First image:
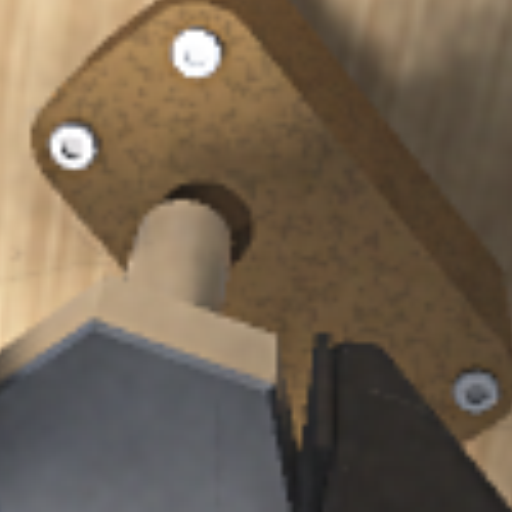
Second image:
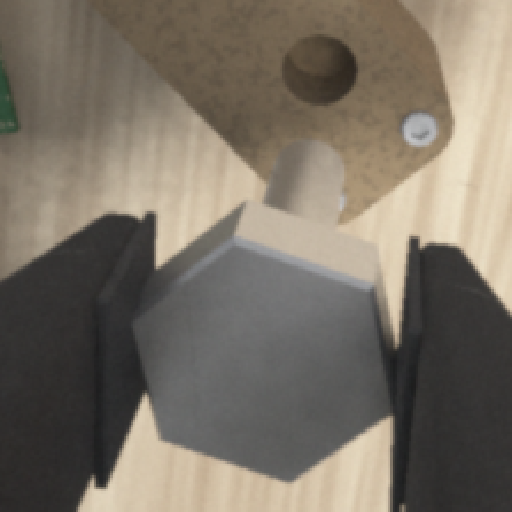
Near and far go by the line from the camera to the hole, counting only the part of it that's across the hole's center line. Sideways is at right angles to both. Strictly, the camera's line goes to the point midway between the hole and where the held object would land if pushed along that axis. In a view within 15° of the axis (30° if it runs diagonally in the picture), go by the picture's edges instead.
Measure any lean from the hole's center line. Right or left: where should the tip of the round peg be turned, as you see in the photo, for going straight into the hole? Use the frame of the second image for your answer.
left
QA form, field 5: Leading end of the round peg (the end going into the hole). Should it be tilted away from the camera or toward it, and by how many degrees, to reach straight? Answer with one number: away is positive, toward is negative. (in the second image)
-2°
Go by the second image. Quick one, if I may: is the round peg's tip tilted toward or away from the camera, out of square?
Away
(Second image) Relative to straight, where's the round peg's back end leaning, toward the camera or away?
It's leaning toward the camera.
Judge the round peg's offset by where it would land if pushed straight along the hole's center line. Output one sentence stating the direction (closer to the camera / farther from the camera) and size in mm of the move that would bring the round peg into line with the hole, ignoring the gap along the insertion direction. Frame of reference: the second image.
Move it 6.0 mm closer to the camera.
